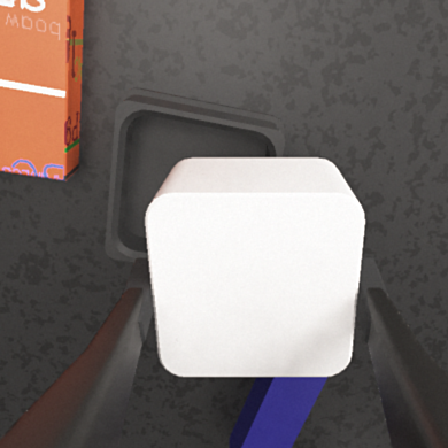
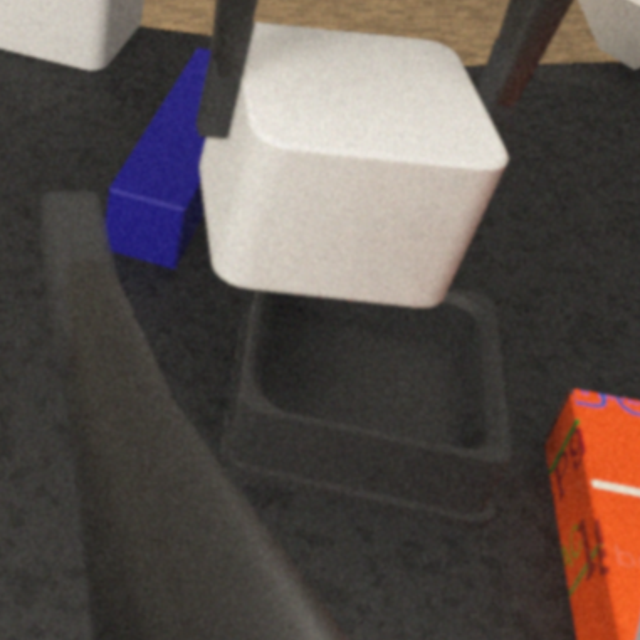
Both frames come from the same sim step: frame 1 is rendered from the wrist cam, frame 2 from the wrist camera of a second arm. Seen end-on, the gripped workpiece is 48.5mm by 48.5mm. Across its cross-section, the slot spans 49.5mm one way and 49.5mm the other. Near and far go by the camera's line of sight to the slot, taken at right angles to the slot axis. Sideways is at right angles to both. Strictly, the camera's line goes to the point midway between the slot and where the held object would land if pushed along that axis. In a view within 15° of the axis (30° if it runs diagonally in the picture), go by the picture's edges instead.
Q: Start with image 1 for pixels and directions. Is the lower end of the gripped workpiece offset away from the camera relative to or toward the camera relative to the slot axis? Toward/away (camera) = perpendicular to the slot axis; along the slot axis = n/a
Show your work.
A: Image 1: leading end at [254, 238], slot at [191, 197]
Image 2: leading end at [313, 226], slot at [374, 348]
Let g be the gap along the axis, d the offset away from image 1's camera, and s the offset to the right in image 1
s ≈ 20.3 mm
In image 1 it looks 8.6 mm out along the axis: 0.29 g + 0.94 d - 0.18 s = 8.6
In image 2 it looks 21.8 mm out along the axis: 0.75 g + 0.61 d - 0.24 s = 21.8
Solving: g = 33.3 mm, d = 2.8 mm
So: away

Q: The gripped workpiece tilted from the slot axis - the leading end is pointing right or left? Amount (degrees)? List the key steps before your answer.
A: Leading end at [254, 238]
30 mm back along its center line: [254, 282]
If it were straight, that would be at [262, 283]
The difference has a component of 7.9 px left
At about 4.04 px/mm, that's 7.9 / 4.04 = 2.0 mm
Its rear end leans asin(2.0 / 30) = 4° that way, so its leading end points right
So: right, 4°

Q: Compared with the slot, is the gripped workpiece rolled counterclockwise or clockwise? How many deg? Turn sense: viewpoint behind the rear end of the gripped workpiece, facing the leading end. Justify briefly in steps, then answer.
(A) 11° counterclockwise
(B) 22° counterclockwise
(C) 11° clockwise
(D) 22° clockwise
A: Across its leading end, its midline runs from [176, 238] to [333, 238]
Matched to the slot, that would run from [177, 224] to [330, 253]
So it's rolled about 11° counterclockwise
So: A

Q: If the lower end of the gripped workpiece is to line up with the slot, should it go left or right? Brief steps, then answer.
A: Leading end at [254, 238], slot at [191, 197]
Gap along the axis ≈ 33.0 mm
Pushed straight in, it lands at [248, 205]
Its miss has a component of 57.0 px right
Scale that way ≈ 2.81 px/mm
Offset = 57.0 / 2.81 = 20.3 mm
So: left
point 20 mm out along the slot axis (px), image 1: [188, 215]
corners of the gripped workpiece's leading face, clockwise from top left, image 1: [170, 160], [338, 160], [328, 307], [181, 307]
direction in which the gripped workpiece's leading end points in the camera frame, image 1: [0.00, -0.43, 0.90]
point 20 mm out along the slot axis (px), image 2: [395, 285]
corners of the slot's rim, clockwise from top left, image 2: [276, 265], [479, 302], [493, 449], [259, 400]
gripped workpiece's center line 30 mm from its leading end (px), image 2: [353, 114]
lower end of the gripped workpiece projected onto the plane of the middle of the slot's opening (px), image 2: [286, 333]

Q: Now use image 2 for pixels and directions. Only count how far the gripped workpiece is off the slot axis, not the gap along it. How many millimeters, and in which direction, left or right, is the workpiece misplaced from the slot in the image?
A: 20.2 mm, left
